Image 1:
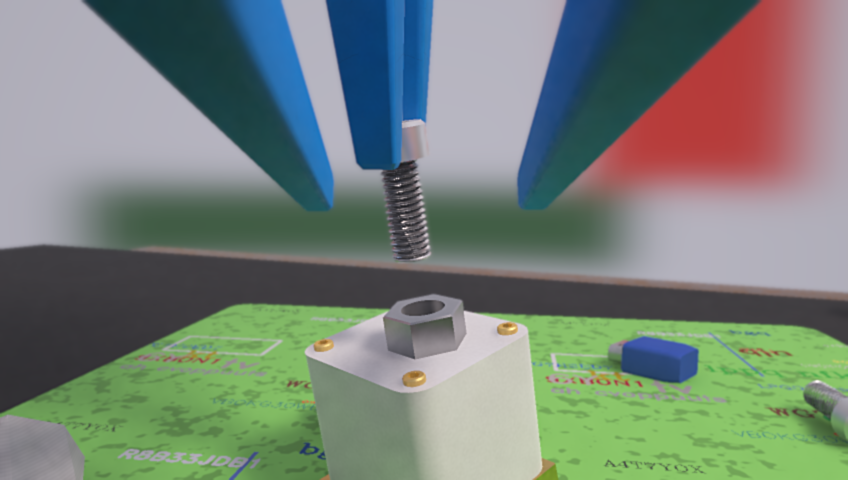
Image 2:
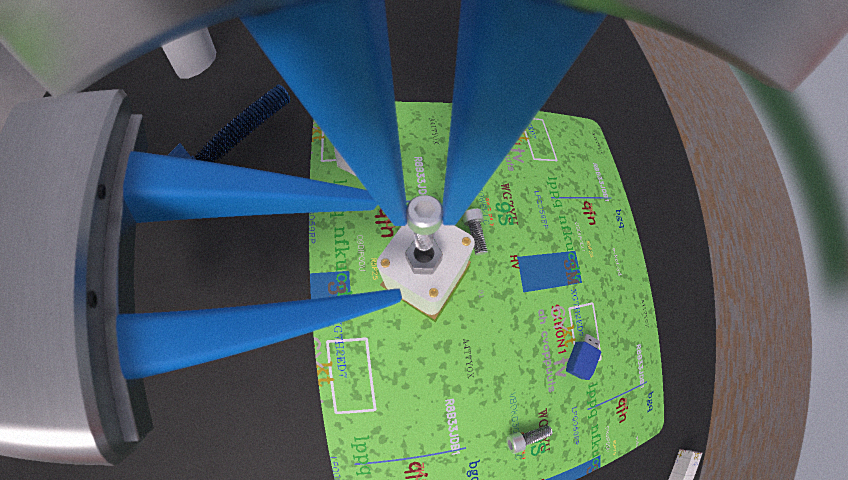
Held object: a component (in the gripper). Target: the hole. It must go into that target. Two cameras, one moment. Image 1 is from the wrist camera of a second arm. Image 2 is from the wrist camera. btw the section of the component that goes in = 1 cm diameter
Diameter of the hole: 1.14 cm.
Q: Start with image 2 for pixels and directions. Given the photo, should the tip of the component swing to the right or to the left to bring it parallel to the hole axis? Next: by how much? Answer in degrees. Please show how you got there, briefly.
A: Tip at [424, 242]
30 mm back along its center line: [424, 213]
If it were straight, that would be at [424, 213]
The difference has a component of 0.6 px to the right
At about 2.38 px/mm, that's 0.6 / 2.38 = 0.3 mm
Its rear end leans asin(0.3 / 30) = 1° that way, so its tip points to the left
=> right, 1°
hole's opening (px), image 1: [422, 307]
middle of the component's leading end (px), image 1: [412, 257]
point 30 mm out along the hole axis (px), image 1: [405, 192]
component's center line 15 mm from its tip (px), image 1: [403, 198]
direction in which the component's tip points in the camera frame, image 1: [0.14, 0.96, 0.23]
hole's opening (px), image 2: [424, 253]
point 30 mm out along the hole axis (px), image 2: [424, 229]
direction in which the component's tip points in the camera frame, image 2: [-0.01, 0.41, 0.91]
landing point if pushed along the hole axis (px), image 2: [424, 251]
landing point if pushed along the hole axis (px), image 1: [419, 307]
